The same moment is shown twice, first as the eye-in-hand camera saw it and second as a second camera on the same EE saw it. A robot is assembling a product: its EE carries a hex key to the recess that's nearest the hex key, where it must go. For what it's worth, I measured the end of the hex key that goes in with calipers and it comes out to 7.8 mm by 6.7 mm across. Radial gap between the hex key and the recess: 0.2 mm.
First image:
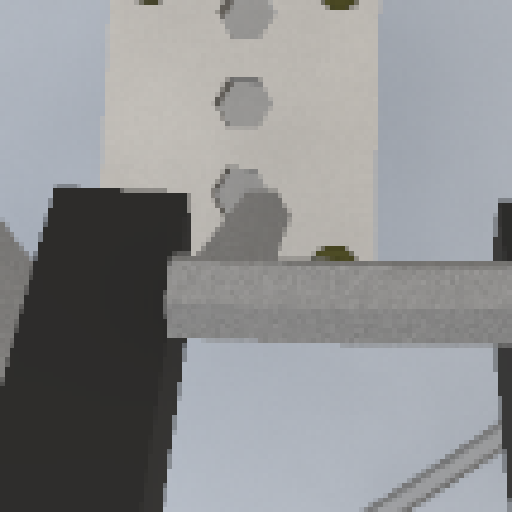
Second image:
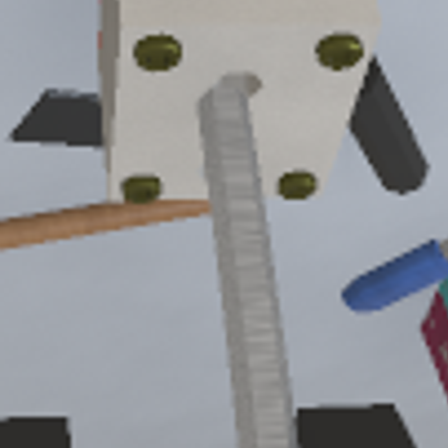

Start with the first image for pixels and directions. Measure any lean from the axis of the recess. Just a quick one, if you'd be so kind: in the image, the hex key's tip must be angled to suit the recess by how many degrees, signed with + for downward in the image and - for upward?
+6°

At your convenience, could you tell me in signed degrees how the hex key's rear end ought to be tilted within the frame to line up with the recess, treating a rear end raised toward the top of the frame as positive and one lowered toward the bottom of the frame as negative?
+6°

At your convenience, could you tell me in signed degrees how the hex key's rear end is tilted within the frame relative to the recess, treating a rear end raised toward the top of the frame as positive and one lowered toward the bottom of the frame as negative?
-6°

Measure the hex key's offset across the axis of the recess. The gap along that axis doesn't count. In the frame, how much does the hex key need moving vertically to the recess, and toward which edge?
3 mm, toward the top edge

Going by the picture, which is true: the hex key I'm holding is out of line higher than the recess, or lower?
lower

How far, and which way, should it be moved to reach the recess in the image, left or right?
3 mm left

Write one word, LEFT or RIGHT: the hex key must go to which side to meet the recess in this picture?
LEFT
